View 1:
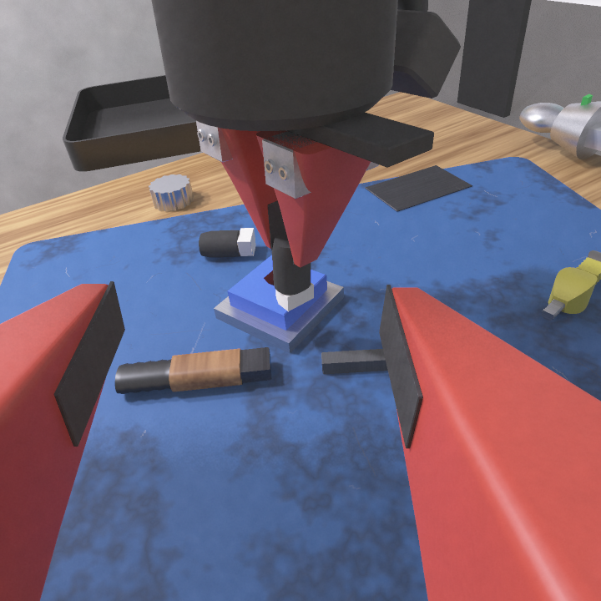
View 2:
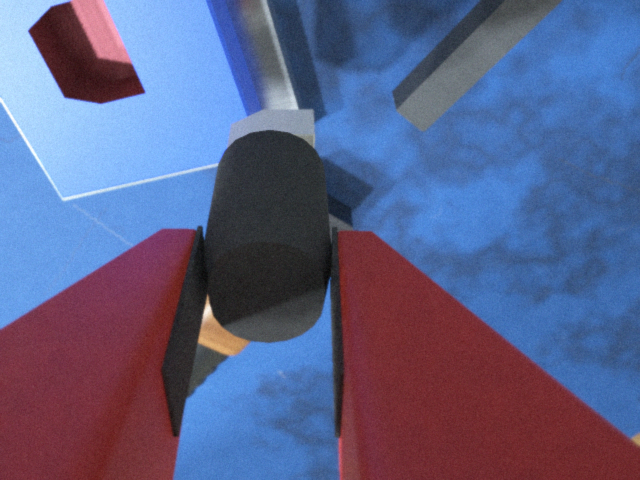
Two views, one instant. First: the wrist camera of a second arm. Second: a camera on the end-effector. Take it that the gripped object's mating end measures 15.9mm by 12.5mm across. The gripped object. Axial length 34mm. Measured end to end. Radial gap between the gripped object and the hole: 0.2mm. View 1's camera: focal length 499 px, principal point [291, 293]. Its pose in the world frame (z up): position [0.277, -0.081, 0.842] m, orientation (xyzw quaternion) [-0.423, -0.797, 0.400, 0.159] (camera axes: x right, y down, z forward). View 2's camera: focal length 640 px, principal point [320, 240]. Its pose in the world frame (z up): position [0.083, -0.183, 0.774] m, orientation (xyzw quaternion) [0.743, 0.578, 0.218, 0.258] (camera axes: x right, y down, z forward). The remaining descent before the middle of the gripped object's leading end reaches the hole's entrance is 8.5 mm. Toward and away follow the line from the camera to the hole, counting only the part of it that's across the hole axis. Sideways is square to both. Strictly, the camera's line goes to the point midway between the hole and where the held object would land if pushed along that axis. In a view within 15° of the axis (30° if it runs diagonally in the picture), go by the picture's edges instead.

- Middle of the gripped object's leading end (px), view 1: [293, 298]
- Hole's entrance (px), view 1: [279, 276]
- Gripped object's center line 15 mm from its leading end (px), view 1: [292, 273]
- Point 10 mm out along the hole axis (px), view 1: [277, 261]
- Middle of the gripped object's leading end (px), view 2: [272, 155]
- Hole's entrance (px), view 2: [85, 55]
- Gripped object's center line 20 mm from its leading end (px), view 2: [269, 227]
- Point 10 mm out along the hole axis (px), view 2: [67, 84]
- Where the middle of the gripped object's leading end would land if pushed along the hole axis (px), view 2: [274, 128]
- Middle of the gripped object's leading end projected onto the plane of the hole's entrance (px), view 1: [294, 312]
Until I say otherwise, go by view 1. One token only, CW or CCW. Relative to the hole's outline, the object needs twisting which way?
CCW
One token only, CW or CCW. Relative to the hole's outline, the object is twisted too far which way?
CW
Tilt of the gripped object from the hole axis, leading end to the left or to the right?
Left
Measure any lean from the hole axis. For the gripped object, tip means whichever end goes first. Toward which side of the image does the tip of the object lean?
Left
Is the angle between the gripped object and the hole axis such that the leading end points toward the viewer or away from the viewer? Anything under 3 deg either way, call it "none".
none
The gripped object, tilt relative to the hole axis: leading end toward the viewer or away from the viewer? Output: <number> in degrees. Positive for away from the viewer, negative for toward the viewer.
-1
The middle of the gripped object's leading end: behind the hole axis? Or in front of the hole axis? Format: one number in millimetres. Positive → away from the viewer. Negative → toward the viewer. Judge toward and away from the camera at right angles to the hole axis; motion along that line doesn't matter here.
-31.0
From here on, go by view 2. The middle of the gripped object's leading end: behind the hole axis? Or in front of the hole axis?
Behind
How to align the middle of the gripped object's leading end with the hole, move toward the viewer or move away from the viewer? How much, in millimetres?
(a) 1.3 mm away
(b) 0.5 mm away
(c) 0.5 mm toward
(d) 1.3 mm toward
d
